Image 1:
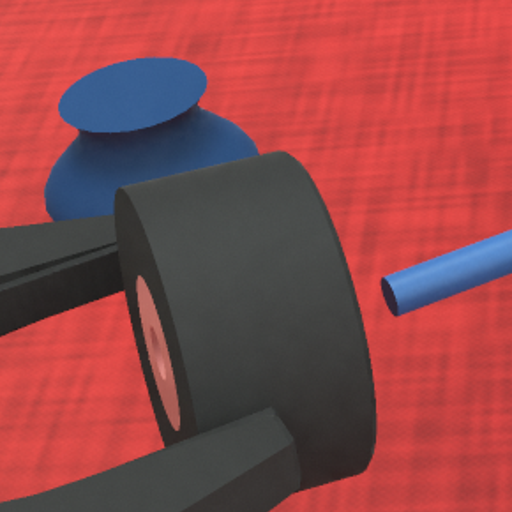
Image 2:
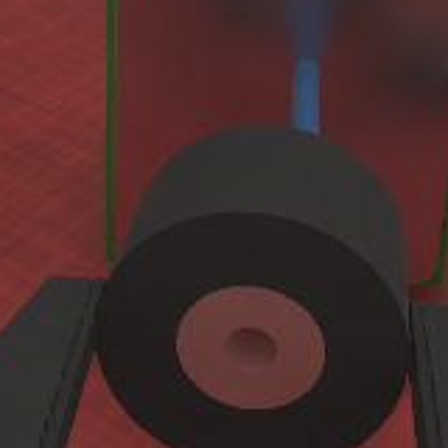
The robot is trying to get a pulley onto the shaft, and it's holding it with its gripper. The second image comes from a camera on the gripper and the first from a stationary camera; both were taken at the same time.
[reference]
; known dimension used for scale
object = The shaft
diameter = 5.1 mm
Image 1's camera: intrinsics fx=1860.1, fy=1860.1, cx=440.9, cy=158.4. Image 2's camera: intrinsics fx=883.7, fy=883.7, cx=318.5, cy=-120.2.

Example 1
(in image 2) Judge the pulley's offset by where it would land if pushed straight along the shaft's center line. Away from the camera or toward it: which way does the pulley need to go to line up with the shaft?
toward

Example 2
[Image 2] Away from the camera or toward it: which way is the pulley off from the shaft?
away

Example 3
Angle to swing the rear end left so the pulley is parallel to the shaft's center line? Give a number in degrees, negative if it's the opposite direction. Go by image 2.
-4

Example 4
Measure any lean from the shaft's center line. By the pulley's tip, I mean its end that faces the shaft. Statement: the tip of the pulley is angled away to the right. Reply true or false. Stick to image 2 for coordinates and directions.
true

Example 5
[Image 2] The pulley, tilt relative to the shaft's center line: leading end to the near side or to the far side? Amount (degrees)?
far side, 4 degrees

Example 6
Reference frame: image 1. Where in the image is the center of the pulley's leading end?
(322, 310)

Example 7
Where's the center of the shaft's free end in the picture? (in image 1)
(389, 297)

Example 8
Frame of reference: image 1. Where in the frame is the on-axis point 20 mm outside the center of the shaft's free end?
(236, 354)

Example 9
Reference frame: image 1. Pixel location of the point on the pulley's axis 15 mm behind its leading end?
(204, 341)

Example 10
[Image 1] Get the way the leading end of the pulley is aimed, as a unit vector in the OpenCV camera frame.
[0.93, -0.22, 0.29]

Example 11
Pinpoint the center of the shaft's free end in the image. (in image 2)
(302, 201)

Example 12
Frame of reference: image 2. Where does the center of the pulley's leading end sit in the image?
(270, 242)

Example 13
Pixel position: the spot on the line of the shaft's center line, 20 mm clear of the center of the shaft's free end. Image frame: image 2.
(299, 302)

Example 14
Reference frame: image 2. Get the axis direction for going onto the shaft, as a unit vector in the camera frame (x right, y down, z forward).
[0.00, -0.34, 0.94]

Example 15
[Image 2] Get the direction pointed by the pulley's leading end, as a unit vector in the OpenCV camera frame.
[0.07, -0.27, 0.96]

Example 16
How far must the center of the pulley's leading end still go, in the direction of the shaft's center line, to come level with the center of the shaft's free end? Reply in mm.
7.2 mm

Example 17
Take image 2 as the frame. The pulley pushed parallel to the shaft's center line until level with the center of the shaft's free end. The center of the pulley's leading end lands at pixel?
(272, 208)

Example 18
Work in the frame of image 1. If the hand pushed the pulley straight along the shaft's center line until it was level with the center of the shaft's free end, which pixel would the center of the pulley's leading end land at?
(376, 290)
